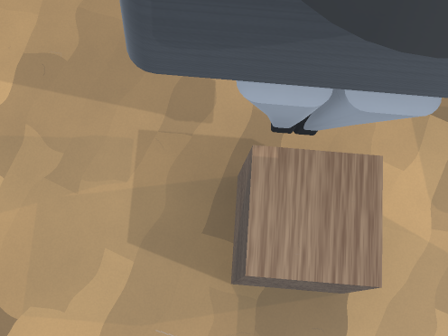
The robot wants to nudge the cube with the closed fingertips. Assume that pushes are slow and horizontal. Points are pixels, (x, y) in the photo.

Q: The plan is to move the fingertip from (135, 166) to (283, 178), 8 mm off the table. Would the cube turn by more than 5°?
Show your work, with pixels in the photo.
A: In the photo, it goes mostly right.
The center of mass is at (301, 224). Projected to the push's height, it's at (292, 230).
The push's line passes above the center of mass.
Pushing right, above the center of mass, turns it clockwise.
Answer: Yes.
